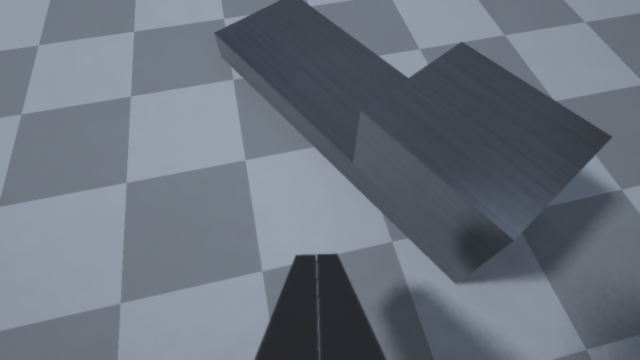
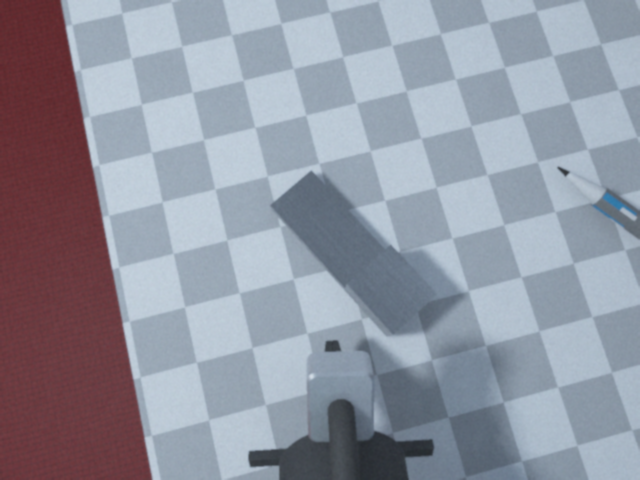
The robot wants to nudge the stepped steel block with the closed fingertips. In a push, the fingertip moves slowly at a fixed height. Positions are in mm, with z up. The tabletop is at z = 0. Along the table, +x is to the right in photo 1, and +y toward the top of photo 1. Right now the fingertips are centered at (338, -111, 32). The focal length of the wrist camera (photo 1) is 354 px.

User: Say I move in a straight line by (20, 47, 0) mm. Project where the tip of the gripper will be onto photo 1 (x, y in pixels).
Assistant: (388, 104)

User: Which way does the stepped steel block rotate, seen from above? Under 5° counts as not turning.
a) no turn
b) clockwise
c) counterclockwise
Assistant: a

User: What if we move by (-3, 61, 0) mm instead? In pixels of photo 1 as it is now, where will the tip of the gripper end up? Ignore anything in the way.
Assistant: (307, 70)
